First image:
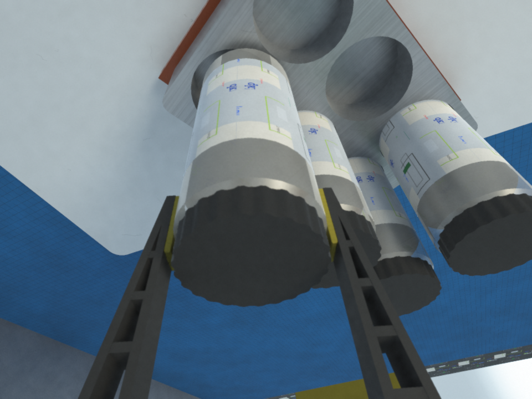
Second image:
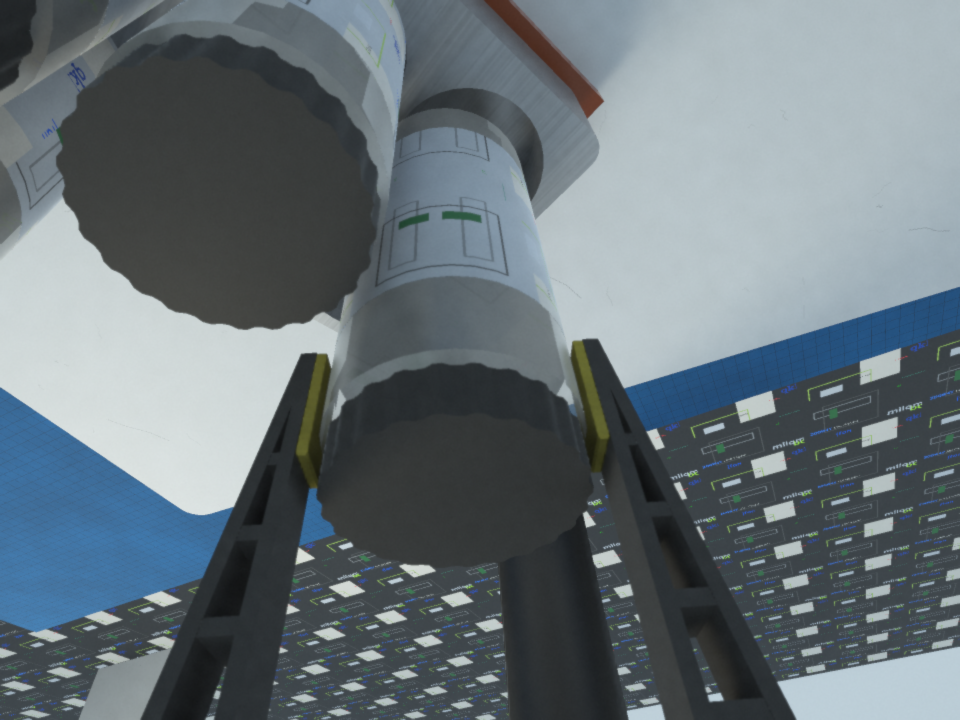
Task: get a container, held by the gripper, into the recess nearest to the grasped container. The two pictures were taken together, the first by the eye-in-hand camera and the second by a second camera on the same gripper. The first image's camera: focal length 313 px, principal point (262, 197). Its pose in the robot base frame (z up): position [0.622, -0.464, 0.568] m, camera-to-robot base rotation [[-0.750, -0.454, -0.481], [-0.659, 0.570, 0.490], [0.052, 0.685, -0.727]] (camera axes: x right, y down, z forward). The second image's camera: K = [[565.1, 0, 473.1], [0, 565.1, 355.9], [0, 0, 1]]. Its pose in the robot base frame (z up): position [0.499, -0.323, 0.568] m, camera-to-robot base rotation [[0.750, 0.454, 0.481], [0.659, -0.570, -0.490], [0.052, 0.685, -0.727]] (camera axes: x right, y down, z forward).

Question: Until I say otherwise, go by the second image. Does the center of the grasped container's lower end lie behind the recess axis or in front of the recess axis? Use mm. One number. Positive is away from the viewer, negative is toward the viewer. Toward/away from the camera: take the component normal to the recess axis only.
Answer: +2.9

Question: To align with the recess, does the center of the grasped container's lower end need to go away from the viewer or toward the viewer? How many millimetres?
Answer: toward, 2.9 mm
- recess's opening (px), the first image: (234, 94)
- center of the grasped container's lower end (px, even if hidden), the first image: (246, 92)
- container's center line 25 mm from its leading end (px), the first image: (247, 111)
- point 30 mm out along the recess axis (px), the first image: (233, 116)
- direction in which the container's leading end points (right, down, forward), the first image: [-0.05, -0.68, 0.73]
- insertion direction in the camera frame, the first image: [-0.05, -0.68, 0.73]
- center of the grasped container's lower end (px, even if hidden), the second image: (445, 184)
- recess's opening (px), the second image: (466, 169)
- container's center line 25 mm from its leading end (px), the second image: (447, 219)
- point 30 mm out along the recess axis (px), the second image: (470, 208)
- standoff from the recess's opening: 5.7 mm
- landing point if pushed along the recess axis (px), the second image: (445, 177)
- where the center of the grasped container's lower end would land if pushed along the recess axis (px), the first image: (246, 89)

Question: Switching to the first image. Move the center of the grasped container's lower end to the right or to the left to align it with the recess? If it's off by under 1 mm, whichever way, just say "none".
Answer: left
